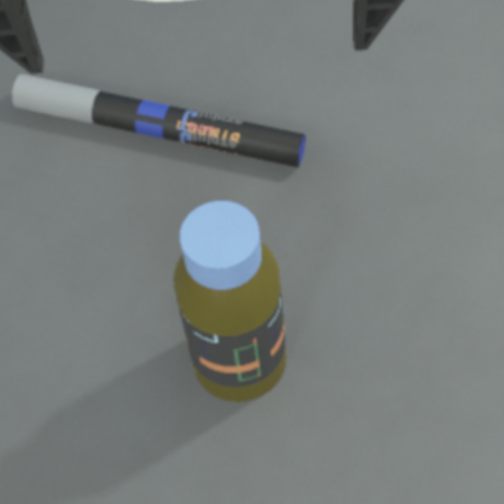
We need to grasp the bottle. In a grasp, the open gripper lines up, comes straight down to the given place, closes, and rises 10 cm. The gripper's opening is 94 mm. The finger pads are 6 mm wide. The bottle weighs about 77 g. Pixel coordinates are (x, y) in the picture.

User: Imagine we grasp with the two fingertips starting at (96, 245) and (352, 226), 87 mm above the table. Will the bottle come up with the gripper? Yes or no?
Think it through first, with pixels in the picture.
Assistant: Way in: clear.
The fingers overlap it by 13 mm from their tips.
Width at the pads: 26 mm
Once gripped, the pads press on it about 10° from head-on.
Weight: about 77 g
Center of mass: (231, 308), 8 mm horizontally from the middle of where it's gripped
The pads can hold that.
Answer: Yes
